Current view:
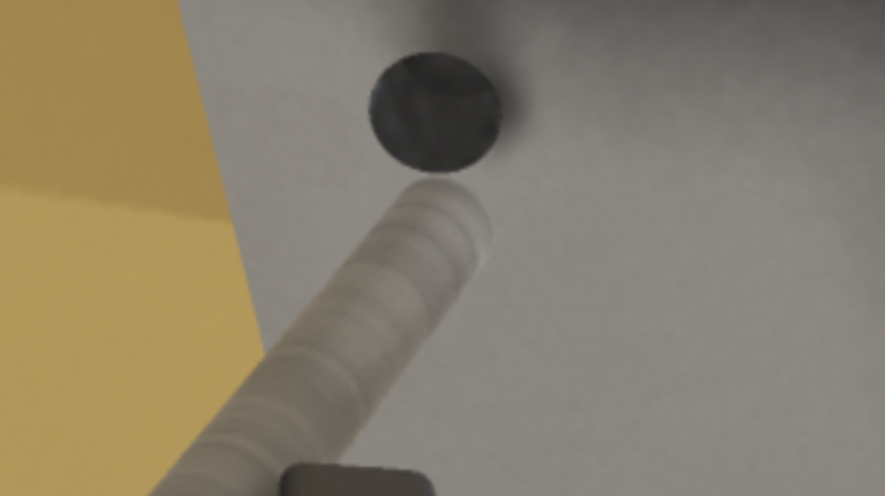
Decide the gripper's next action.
Swing the grasped pin's back end 13° right and 5° toward the camera, pivoting on its leading end. Move the grasped pin 2.3 mm left and 2.7 mm toward the camera. Then push it straight in.
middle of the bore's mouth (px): [434, 113]
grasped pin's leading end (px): [444, 225]
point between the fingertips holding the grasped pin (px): [137, 486]
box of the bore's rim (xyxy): [368, 51, 501, 173]
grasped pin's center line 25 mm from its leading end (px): [245, 480]
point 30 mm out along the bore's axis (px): [346, 391]
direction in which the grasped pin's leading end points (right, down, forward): [0.42, -0.44, 0.80]
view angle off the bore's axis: 26°
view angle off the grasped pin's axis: 36°
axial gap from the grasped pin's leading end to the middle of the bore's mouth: 7.6 mm
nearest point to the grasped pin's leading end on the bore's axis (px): [416, 171]
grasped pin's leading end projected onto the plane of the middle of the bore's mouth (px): [461, 165]
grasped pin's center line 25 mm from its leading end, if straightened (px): [372, 486]
